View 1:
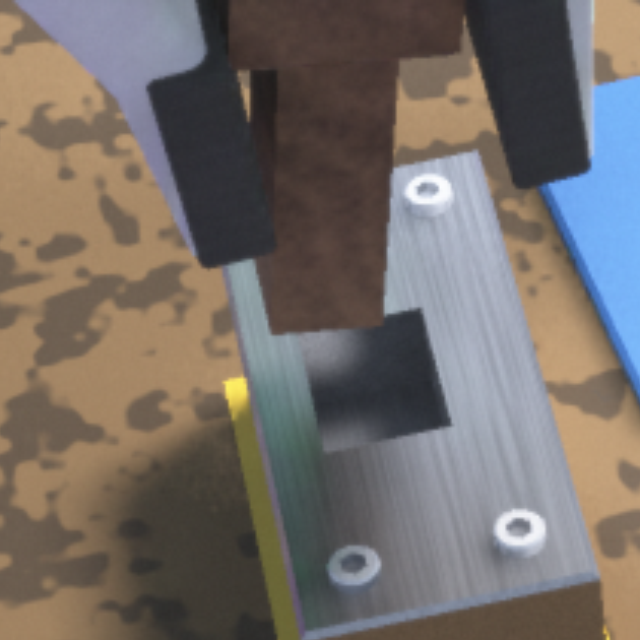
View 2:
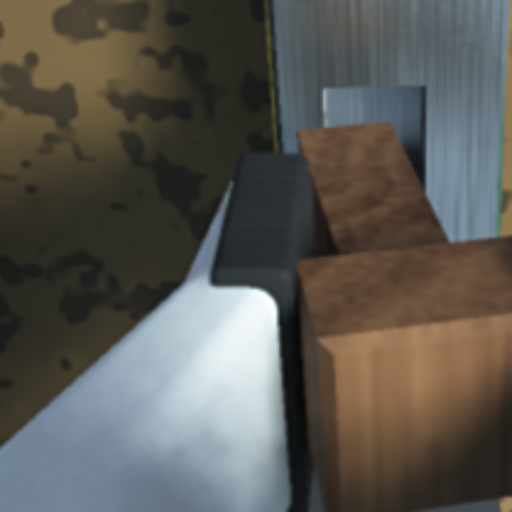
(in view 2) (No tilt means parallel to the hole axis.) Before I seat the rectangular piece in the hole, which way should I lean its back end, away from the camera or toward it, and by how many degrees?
Away from the camera, by 2 degrees.

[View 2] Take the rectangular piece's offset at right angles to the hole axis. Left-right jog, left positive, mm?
-3.3 mm

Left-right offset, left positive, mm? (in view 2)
3.3 mm

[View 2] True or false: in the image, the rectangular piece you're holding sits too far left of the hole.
True

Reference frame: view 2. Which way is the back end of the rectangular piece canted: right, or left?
It's canted right.

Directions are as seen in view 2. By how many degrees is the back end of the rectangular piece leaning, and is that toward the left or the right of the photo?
10°, toward the right.

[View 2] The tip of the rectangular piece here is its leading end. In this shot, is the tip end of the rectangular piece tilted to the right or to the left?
It's tilted to the left.

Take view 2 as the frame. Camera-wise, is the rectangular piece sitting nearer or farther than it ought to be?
nearer

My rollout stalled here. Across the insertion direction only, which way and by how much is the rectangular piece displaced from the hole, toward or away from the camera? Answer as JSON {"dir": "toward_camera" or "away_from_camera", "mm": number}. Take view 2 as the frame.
{"dir": "toward_camera", "mm": 1.8}
